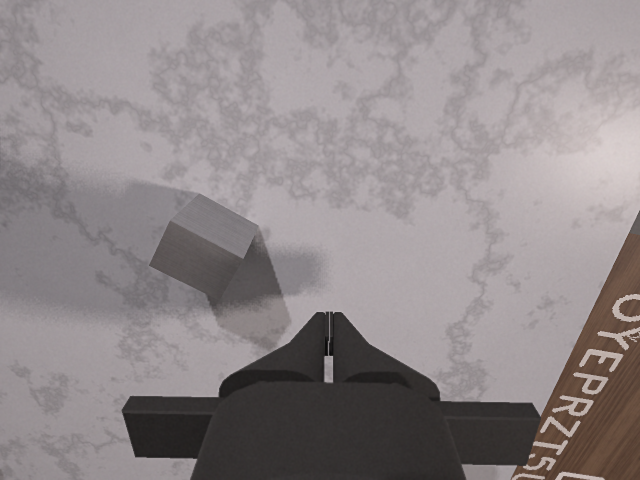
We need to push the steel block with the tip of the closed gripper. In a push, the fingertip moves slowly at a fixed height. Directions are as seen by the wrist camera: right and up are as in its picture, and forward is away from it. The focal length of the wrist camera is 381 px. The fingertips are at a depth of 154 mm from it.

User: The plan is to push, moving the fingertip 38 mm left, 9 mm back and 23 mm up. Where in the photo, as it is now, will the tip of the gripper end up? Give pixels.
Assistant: (229, 264)

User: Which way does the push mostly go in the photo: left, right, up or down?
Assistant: left

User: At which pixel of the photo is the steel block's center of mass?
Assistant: (208, 243)

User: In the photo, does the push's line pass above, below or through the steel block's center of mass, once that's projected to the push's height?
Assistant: Through it

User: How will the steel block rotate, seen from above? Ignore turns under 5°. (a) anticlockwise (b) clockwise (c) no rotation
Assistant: c
